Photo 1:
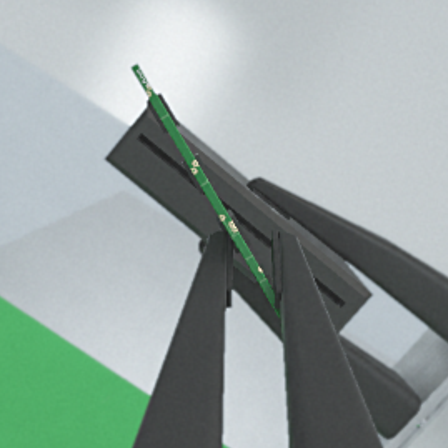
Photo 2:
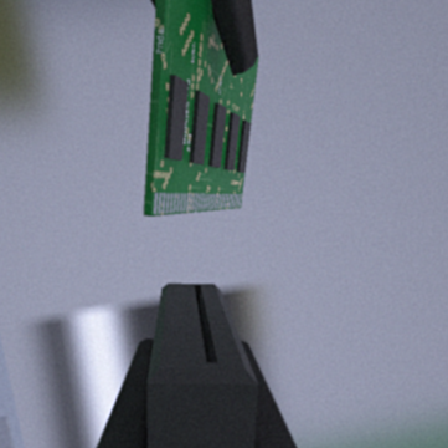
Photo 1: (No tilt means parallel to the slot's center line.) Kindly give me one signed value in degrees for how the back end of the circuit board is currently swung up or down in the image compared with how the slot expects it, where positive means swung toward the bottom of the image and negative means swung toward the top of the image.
-3°
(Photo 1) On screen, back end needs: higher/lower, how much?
Lower, 3°
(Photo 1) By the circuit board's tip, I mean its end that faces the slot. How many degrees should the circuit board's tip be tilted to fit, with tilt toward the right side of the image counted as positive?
3°
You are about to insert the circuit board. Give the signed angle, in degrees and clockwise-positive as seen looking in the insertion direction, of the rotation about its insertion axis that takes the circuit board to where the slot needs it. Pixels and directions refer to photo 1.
-20°
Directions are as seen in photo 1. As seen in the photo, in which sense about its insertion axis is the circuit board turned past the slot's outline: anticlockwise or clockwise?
clockwise
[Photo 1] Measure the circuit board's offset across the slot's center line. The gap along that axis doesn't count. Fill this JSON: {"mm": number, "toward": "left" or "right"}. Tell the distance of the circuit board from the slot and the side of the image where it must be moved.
{"mm": 4.4, "toward": "right"}
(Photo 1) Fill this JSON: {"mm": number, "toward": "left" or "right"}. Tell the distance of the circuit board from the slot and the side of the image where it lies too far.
{"mm": 4.4, "toward": "left"}
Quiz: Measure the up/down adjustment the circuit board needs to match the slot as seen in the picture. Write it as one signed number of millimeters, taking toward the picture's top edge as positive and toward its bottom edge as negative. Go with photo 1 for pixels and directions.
-3.9 mm
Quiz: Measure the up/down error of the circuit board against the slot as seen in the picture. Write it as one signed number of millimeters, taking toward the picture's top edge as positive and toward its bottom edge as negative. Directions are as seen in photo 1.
+3.9 mm
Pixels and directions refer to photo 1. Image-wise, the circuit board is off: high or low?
High
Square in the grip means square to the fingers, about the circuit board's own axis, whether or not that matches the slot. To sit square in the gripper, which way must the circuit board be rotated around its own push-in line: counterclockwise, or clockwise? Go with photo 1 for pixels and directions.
It must be rotated clockwise, by 32 degrees.
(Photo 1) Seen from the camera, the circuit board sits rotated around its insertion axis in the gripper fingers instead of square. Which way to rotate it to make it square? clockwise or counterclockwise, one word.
clockwise
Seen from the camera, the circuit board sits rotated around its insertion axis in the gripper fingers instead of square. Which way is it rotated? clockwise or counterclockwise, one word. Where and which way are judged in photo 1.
counterclockwise
